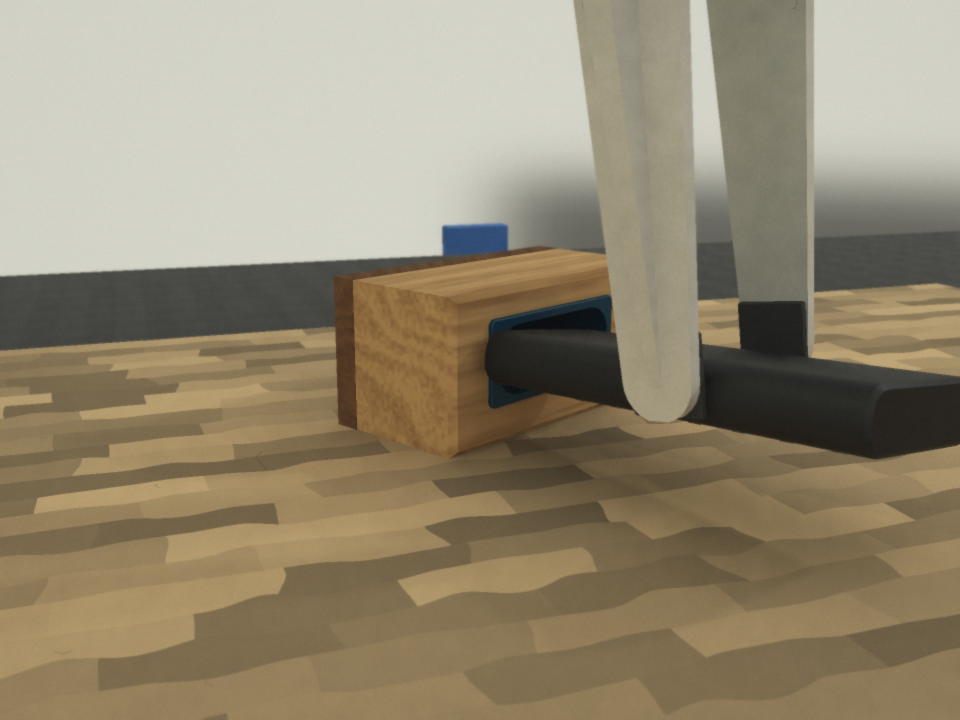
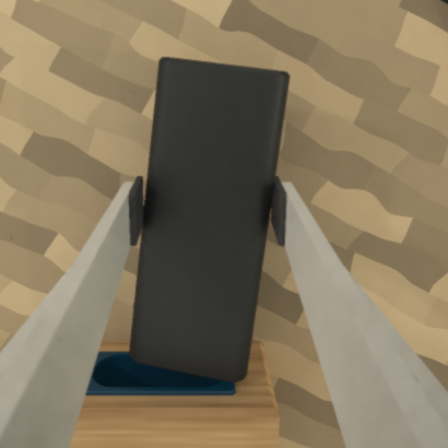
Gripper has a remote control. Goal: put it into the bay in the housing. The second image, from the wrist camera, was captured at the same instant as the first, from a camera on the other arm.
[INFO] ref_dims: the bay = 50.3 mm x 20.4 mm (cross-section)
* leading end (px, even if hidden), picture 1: x=542, y=355
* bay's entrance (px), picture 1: x=555, y=349
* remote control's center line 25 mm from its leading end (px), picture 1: x=607, y=365
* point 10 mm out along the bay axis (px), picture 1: x=582, y=354
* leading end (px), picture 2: x=187, y=361
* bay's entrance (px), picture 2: x=160, y=369
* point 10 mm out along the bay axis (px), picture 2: x=160, y=344
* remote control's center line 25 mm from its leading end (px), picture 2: x=195, y=300
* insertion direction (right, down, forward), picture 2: [0.00, 1.00, 0.07]
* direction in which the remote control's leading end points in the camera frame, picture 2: [-0.12, 0.98, 0.15]
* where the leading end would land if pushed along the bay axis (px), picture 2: x=187, y=370
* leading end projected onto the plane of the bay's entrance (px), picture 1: x=533, y=353
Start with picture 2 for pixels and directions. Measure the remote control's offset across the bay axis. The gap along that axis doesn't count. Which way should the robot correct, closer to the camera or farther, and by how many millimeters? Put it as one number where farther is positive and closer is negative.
+1 mm
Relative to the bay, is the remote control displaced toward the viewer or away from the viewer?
Toward the viewer
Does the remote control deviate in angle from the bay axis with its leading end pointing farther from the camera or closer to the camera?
farther
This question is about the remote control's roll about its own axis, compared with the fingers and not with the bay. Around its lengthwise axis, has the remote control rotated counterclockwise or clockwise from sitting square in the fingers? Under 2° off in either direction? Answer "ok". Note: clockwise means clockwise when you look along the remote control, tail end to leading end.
clockwise
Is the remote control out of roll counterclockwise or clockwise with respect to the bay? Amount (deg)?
8° clockwise
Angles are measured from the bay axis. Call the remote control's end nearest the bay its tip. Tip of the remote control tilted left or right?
Left
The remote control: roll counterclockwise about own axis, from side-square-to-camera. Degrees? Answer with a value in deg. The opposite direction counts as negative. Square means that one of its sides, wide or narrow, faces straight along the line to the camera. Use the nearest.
-6
